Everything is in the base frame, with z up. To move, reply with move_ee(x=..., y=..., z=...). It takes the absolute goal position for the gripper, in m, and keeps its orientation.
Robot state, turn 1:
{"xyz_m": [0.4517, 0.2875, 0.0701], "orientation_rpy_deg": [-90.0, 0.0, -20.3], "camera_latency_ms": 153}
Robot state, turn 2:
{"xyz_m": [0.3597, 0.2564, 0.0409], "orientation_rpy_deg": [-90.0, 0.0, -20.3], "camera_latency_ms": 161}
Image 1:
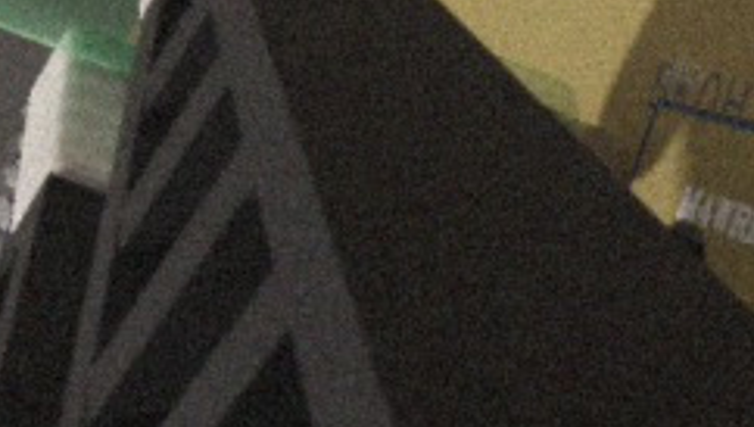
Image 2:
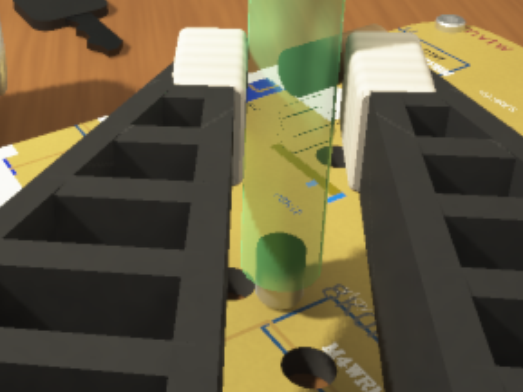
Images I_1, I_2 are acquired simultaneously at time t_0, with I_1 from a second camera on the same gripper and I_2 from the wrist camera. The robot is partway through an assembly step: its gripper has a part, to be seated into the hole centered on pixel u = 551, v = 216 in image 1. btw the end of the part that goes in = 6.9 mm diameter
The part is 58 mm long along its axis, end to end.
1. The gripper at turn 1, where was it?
[0.4517, 0.2875, 0.0701]
